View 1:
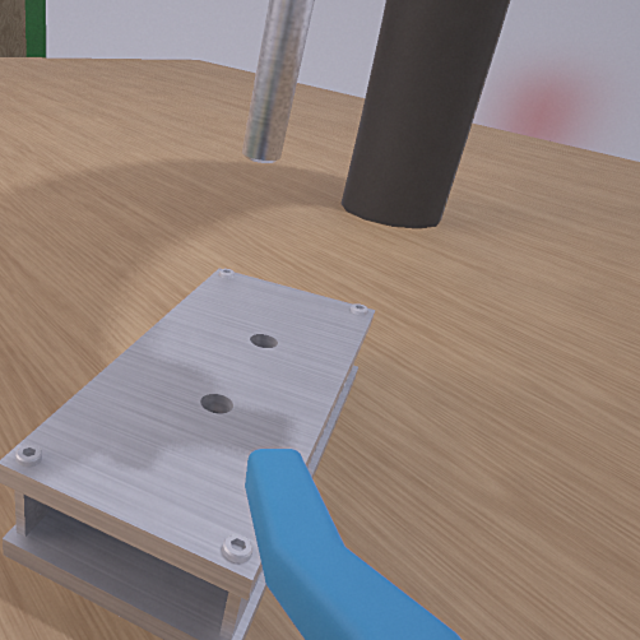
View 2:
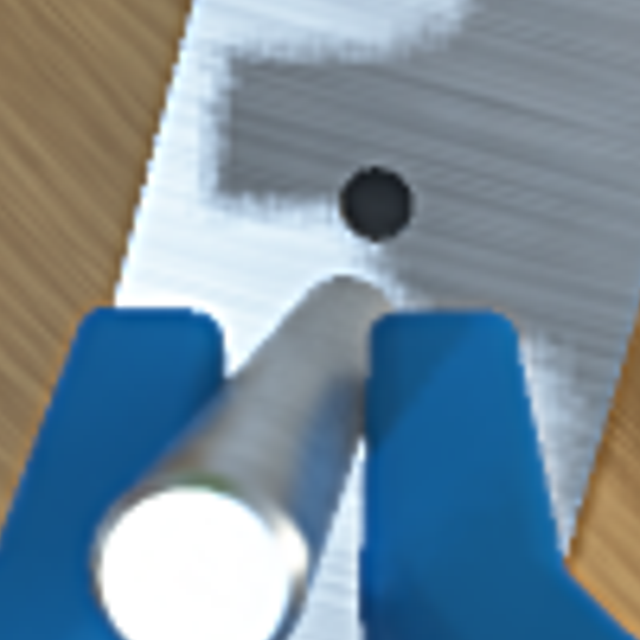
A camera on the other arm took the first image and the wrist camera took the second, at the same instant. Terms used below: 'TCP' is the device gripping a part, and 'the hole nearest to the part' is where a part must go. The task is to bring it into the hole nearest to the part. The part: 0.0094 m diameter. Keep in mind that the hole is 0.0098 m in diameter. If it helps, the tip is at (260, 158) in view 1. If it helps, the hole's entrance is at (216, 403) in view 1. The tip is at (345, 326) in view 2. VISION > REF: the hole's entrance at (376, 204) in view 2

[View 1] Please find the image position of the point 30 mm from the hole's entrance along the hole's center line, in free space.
(231, 313)
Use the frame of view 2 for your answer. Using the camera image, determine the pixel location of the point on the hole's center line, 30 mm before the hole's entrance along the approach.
(369, 235)
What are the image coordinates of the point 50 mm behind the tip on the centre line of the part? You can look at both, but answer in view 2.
(282, 434)
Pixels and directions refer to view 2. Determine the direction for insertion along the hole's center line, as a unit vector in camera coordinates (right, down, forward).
[-0.01, 0.00, 1.00]
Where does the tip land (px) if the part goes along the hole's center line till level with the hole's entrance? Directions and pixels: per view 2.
(369, 225)
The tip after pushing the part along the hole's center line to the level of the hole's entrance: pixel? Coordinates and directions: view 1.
(220, 398)
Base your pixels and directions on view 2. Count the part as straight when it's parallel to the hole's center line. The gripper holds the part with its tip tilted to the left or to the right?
The tip is tilted to the right.
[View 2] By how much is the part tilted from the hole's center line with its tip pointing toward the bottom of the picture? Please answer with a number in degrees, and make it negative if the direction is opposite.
+3.1
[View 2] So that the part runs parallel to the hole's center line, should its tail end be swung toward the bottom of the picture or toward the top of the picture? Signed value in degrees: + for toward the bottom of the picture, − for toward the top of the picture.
+3.1
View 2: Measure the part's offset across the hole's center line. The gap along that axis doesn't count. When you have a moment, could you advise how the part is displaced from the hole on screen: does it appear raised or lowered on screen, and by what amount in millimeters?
Lowered, 2.7 mm
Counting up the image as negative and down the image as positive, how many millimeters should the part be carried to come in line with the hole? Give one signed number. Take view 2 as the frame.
-2.7 mm
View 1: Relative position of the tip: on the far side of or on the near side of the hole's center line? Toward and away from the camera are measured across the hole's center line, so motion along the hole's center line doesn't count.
far side
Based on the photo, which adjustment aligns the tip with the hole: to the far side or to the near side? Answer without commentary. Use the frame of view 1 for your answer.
near side
